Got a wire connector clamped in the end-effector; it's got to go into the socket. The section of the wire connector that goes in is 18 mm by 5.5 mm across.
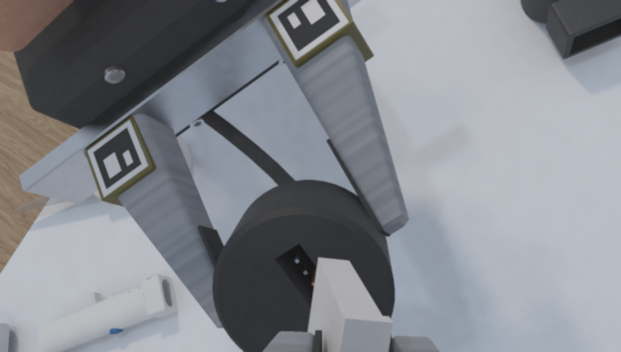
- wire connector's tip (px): (326, 307)
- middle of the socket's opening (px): (313, 287)
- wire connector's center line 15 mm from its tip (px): (339, 344)
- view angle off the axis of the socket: 26 degrees
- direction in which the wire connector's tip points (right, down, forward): [-0.10, -0.13, 0.99]
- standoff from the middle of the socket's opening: 12.4 mm
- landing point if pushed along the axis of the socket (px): (328, 277)

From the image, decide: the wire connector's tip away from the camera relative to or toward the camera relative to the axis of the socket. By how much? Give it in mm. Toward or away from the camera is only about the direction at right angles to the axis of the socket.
toward, 2.5 mm

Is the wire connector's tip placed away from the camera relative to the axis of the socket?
no

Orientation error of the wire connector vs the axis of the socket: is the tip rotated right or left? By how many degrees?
left, 9 degrees

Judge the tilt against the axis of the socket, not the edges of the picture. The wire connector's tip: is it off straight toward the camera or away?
Away, by 8°.

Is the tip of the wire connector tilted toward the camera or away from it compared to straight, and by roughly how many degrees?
Away from the camera, 8°

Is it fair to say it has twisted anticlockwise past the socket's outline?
No

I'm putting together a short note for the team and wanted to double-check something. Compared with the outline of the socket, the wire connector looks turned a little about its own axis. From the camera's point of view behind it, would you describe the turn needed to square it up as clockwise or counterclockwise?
Counterclockwise
